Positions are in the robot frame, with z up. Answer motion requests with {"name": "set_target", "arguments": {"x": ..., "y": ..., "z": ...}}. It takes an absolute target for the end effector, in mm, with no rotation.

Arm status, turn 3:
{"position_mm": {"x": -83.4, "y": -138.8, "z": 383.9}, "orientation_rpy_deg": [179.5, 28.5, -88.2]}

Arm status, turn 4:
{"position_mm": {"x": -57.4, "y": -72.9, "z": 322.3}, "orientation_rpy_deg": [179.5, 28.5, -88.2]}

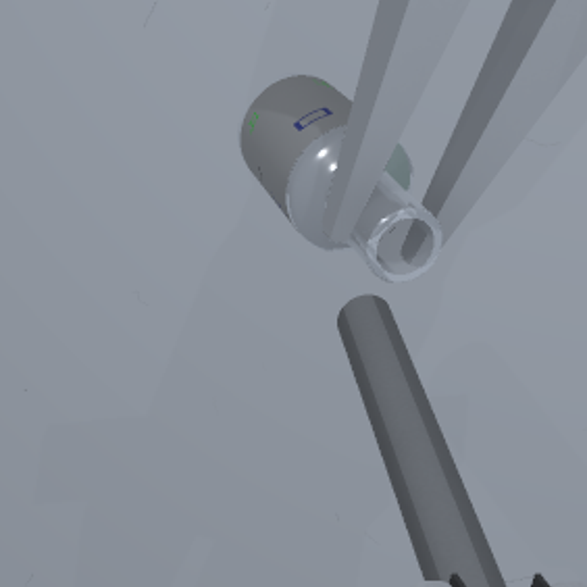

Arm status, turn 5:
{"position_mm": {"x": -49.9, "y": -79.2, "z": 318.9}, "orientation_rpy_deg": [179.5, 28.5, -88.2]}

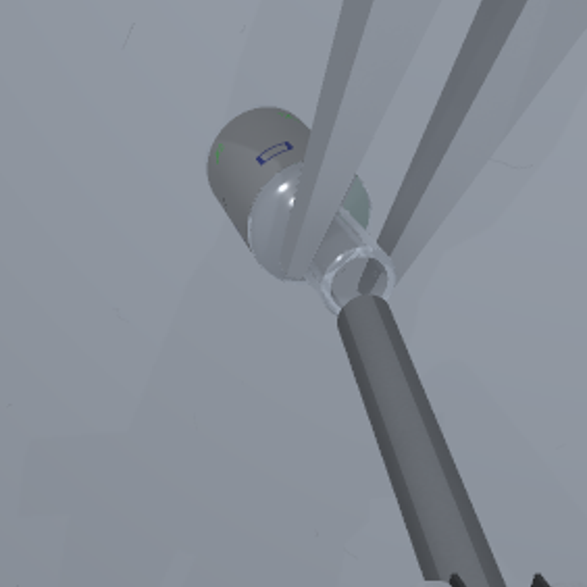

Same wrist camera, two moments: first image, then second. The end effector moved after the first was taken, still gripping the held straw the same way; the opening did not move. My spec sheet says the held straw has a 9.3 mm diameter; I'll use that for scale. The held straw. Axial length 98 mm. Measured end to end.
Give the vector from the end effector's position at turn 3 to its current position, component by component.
{"x": 33.5, "y": 59.6, "z": -65.0}
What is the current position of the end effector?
{"x": -49.9, "y": -79.2, "z": 318.9}
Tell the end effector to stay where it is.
{"name": "set_target", "arguments": {"x": -49.9, "y": -79.2, "z": 318.9}}
